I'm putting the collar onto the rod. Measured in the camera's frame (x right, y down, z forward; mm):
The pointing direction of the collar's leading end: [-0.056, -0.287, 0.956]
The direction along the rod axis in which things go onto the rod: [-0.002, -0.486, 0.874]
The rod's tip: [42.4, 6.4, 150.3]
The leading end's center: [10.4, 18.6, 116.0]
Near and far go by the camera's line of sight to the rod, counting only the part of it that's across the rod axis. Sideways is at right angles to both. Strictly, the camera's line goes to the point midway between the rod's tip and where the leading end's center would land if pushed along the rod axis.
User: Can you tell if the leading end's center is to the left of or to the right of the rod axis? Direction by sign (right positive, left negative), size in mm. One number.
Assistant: -28.2
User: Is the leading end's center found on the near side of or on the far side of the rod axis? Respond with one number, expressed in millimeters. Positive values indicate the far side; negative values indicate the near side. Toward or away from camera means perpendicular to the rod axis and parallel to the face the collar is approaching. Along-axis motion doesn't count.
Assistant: -16.3
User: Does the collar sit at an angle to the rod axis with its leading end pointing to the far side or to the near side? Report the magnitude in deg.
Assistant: Far side, 11°
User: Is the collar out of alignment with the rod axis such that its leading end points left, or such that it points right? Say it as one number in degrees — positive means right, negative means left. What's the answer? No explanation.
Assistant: -7
